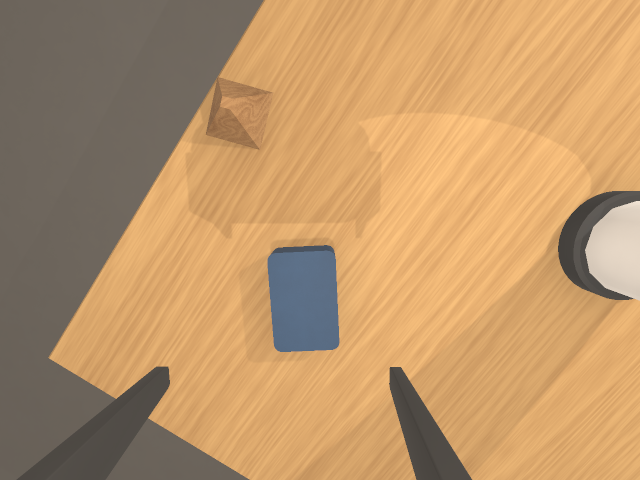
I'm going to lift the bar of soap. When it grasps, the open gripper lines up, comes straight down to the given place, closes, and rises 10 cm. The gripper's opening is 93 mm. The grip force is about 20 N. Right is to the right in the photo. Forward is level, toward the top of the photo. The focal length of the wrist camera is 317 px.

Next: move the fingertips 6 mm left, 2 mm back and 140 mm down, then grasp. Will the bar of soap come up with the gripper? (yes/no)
yes

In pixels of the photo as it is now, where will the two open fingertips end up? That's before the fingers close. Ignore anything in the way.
(241, 282) and (349, 282)

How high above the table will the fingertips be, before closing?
9 mm

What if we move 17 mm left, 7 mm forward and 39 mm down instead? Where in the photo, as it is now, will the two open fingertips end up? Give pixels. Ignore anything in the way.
(172, 320) and (343, 320)

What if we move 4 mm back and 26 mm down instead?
(194, 352) and (378, 353)

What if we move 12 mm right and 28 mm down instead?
(218, 343) and (401, 344)

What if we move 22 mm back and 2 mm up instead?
(170, 426) and (388, 427)
